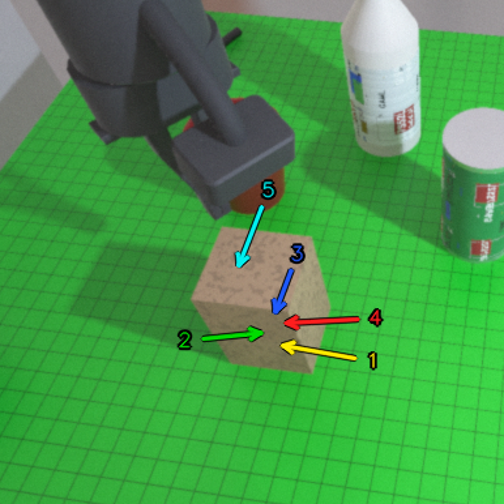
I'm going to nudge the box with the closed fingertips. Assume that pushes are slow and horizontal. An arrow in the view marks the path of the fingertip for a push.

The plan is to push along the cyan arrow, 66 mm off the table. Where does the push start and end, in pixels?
From [261, 207] to [238, 265]

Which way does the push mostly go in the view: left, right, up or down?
down

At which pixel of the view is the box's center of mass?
[269, 303]

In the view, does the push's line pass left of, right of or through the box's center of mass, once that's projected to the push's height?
Left of it

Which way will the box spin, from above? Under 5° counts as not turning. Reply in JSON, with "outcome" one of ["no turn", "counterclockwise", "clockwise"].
{"outcome": "counterclockwise"}
